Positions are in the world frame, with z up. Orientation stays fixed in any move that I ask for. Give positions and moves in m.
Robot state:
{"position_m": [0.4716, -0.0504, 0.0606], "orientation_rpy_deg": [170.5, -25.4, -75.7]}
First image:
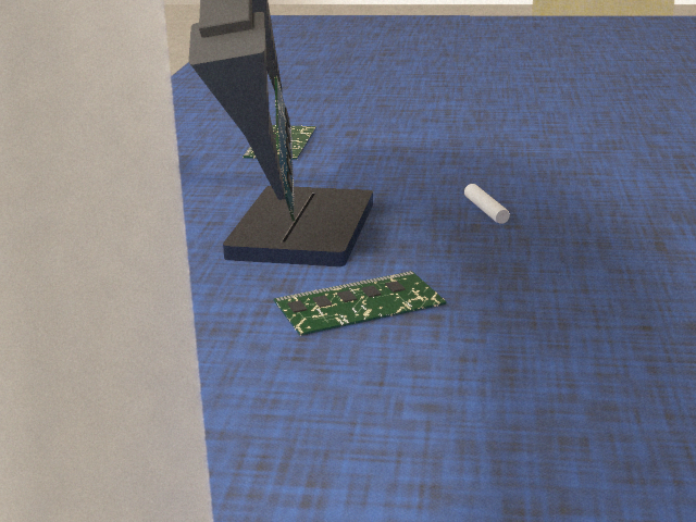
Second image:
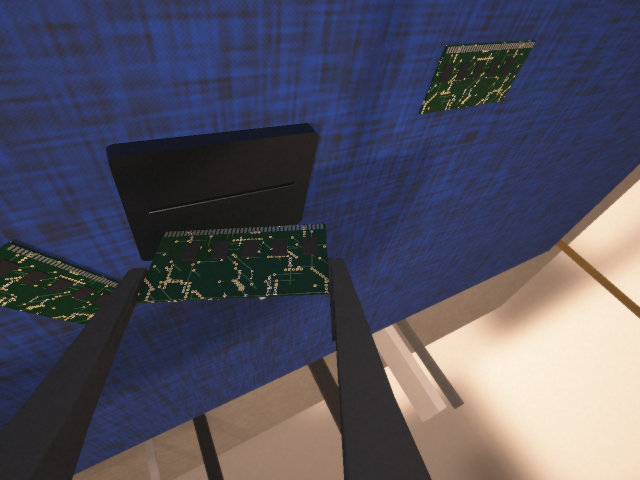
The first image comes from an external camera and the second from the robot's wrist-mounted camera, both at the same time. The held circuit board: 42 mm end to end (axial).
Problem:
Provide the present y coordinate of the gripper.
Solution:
-0.0504
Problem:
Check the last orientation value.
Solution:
[170.5, -25.4, -75.7]
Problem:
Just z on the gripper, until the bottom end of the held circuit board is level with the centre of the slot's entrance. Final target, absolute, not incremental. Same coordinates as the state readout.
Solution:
[0.4716, -0.0504, 0.0319]
